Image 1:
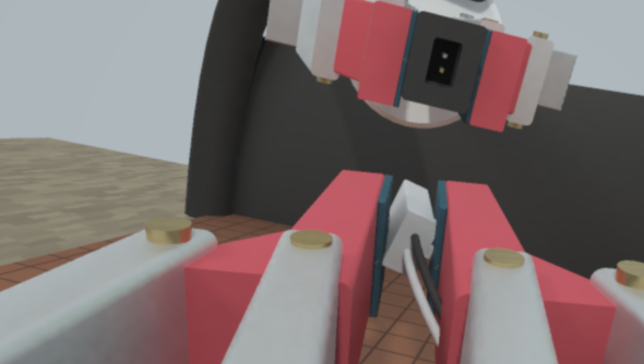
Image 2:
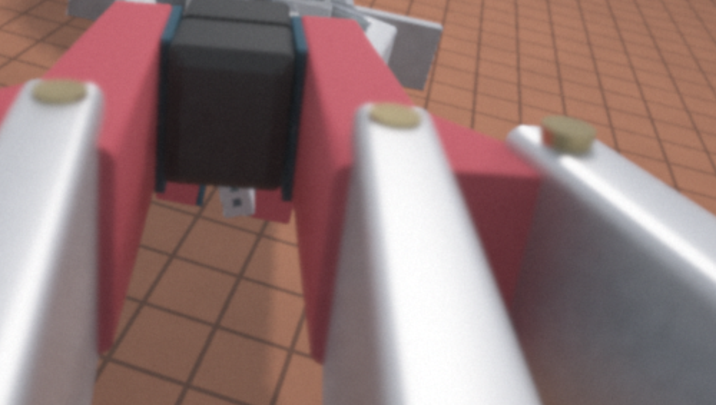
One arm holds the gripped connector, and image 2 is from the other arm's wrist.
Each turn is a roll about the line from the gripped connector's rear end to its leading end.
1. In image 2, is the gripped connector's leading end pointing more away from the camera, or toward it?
toward

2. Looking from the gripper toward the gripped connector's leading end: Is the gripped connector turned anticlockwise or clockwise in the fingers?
clockwise

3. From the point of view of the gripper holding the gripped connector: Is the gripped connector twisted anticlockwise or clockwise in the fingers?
clockwise
